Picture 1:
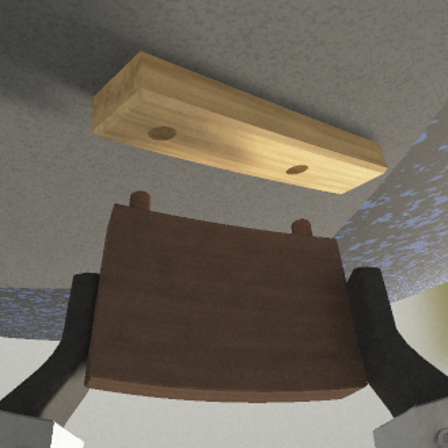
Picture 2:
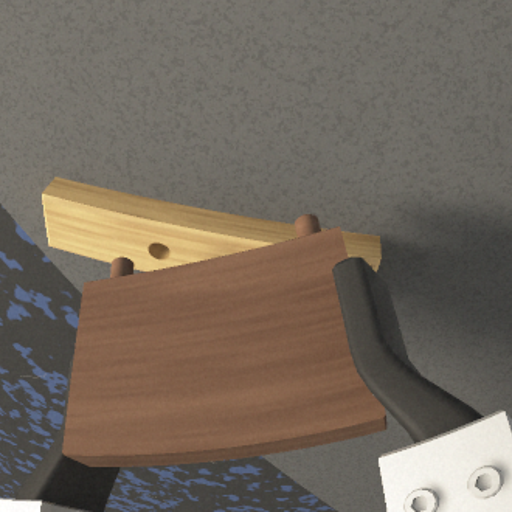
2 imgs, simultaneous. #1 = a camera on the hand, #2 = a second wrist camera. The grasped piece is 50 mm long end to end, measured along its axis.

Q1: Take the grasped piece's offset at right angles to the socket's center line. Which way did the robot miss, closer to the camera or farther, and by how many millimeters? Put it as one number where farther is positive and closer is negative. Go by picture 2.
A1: -14.0 mm
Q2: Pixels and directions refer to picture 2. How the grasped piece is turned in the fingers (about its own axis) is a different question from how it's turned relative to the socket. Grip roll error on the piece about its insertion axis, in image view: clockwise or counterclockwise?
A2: clockwise
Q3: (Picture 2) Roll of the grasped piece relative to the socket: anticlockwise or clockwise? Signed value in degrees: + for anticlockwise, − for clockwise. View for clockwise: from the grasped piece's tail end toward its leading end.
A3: 21
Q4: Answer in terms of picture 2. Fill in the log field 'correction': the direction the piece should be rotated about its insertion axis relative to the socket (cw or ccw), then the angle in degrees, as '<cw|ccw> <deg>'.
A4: cw 21
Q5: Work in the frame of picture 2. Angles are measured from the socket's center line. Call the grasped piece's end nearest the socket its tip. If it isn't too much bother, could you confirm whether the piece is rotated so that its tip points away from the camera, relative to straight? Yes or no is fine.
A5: No
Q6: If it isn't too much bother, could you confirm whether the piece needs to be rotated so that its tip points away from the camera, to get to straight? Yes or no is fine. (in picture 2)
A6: Yes
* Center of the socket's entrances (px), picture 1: [238, 154]
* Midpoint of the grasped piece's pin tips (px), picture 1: [224, 211]
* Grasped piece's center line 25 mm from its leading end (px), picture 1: [228, 295]
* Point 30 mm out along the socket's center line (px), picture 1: [257, 275]
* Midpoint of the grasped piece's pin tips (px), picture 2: [211, 243]
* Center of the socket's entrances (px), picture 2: [242, 268]
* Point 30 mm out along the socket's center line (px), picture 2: [217, 357]
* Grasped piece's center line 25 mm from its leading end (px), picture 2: [216, 338]
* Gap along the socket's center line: 8.8 mm
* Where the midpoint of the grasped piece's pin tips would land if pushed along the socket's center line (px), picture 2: [219, 220]
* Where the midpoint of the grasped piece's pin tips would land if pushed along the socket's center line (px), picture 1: [220, 181]
